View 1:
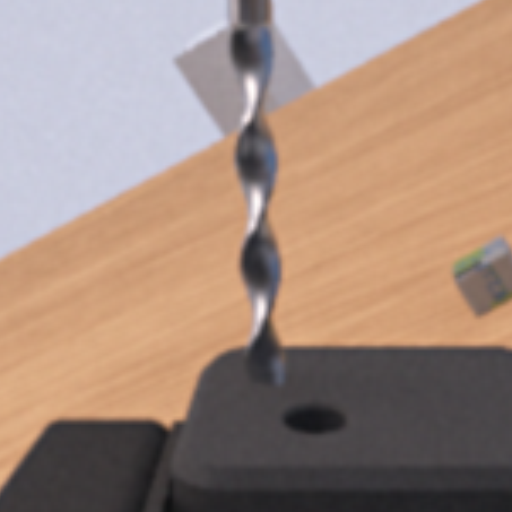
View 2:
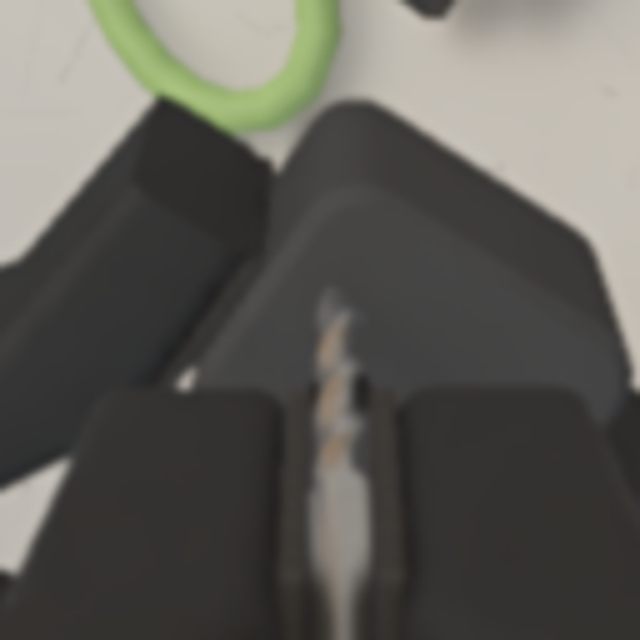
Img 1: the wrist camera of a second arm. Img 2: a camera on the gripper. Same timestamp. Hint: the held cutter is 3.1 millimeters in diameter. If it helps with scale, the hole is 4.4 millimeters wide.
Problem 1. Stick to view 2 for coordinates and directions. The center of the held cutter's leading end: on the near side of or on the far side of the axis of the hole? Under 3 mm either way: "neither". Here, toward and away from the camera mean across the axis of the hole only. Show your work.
View 2: leading end at [340, 304], hole at [341, 397]
View 1: leading end at [264, 380], hole at [316, 417]
Let g be the gap along the axis, d the offset away from view 2's camera, and s the offset to the right in view 2
s ≈ 0.0 mm
In view 2 it looks -6.3 mm out along the axis: 0.46 g + 0.89 d = -6.3
In view 1 it looks 2.8 mm out along the axis: 0.9 g - 0.37 d + 0.22 s = 2.8
Solving: g = 0.2 mm, d = -7.2 mm
Answer: Near side
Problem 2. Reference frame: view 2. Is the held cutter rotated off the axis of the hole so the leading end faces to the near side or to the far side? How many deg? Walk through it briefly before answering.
Leading end at [340, 304]
30 mm back along its center line: [341, 526]
If it were straight, that would be at [342, 540]
The difference has a component of 14.3 px to the near side
At about 16.42 px/mm, that's 14.3 / 16.42 = 0.9 mm
Its back end leans asin(0.9 / 30) = 2° that way, so its leading end points to the far side
Answer: 2° to the far side
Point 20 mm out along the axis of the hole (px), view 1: [312, 136]
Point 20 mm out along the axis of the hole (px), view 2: [342, 554]
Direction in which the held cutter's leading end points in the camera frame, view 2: [0.00, -0.27, 0.96]
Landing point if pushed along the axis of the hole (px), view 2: [340, 303]
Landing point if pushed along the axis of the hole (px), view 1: [264, 382]
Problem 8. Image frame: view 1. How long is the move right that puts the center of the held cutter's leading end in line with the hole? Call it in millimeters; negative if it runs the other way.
+3.6
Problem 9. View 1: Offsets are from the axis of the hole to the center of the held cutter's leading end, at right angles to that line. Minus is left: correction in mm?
3.6 mm
